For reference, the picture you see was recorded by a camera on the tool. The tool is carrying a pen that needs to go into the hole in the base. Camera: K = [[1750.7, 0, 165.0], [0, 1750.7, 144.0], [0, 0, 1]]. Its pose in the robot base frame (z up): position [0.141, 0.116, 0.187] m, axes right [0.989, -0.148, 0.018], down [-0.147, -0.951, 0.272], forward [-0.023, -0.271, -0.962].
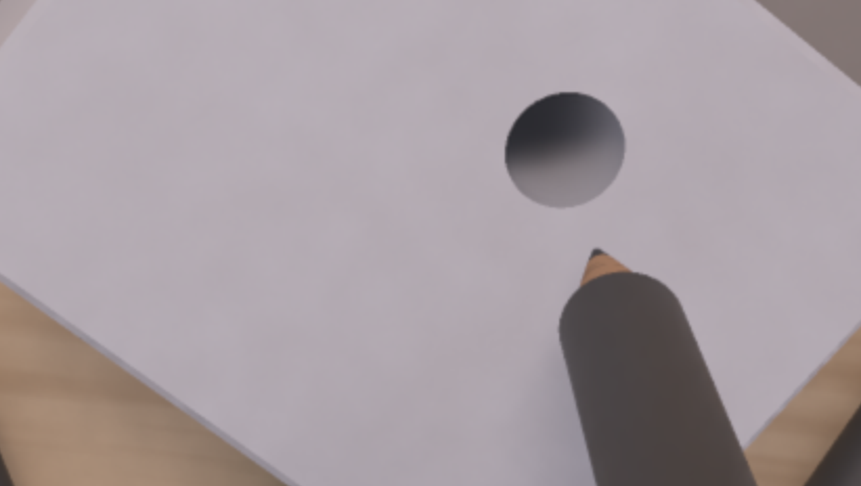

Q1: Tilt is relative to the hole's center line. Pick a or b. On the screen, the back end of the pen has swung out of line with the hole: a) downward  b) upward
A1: a

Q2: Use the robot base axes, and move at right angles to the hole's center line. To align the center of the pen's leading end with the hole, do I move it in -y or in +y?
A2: +y

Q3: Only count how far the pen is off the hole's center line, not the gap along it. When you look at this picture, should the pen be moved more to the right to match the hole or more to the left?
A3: left

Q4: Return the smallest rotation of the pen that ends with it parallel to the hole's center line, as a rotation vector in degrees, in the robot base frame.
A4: [-2, 7, 0]

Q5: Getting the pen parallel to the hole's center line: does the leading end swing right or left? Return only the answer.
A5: Left

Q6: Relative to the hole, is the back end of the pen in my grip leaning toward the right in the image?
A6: No

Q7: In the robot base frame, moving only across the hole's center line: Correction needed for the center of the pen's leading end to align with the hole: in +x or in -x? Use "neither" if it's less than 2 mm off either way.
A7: neither

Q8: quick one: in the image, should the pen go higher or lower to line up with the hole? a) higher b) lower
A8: a

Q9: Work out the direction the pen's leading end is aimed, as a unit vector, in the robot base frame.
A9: [0.13, 0.04, -0.99]

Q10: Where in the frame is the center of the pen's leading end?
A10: [596, 253]

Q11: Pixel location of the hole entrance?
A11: [565, 150]

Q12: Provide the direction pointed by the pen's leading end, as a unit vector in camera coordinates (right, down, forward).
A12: [0.10, -0.33, 0.94]

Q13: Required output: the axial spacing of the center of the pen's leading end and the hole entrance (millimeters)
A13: 5.4 mm

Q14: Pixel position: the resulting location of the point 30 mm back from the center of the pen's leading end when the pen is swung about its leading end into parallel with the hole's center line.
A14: [699, 386]

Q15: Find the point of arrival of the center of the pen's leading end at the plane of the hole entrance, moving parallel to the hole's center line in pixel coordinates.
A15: [582, 234]
